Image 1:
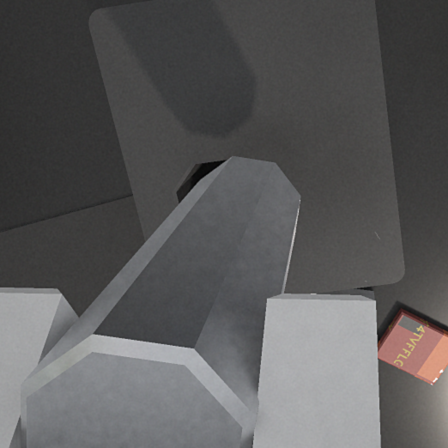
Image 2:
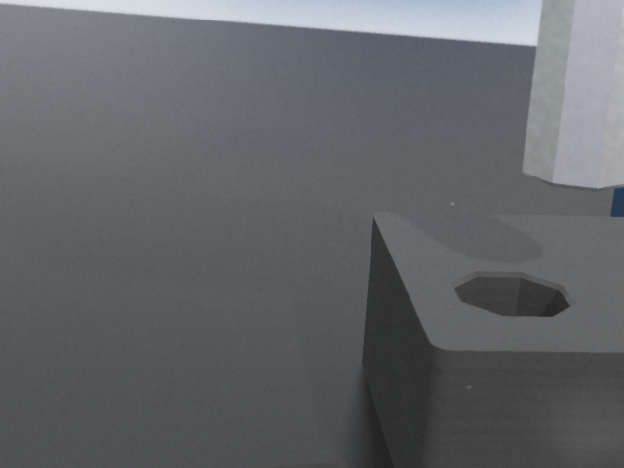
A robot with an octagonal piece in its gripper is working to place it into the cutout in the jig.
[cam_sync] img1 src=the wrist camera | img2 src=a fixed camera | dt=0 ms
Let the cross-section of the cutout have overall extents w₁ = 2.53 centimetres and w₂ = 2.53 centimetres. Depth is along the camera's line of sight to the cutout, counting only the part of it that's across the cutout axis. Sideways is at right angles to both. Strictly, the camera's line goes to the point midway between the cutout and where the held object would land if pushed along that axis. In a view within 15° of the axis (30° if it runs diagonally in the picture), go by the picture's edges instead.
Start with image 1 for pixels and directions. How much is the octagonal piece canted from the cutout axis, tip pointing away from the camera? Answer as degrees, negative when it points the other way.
0
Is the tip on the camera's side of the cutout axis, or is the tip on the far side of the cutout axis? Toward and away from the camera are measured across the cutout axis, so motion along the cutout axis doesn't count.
Camera's side
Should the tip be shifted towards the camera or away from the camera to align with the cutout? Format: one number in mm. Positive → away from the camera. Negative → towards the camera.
+13.0
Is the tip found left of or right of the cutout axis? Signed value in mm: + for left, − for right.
-6.5
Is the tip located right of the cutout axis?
Yes
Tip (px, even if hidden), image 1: x=248, y=206
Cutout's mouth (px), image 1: x=221, y=204
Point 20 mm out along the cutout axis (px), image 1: x=207, y=227
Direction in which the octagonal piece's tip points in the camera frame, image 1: [0.01, -0.32, 0.95]
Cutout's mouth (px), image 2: x=512, y=293
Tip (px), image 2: x=574, y=176
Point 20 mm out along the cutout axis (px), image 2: x=522, y=211
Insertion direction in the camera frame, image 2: [-0.06, 0.94, 0.33]
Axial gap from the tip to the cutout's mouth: 27.0 mm
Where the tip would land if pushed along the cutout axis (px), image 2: x=560, y=284
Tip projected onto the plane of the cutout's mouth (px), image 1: x=262, y=178
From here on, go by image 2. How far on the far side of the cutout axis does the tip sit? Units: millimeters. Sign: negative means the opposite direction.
+9.8
